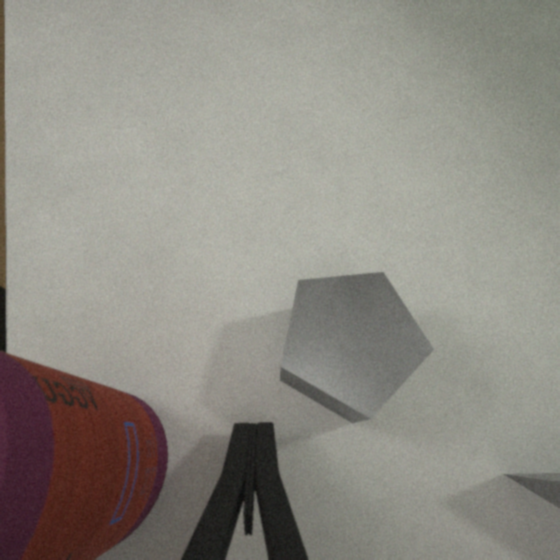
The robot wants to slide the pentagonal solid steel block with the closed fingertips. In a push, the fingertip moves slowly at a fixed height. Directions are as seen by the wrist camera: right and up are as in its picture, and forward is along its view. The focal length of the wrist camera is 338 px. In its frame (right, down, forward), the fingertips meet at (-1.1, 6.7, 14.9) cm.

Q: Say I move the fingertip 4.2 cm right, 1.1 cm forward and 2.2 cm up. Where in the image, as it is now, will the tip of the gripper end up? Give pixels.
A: (343, 374)

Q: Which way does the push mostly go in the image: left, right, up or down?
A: right

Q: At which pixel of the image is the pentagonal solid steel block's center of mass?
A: (345, 344)

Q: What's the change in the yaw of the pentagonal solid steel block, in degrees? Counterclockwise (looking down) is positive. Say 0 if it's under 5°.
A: 25
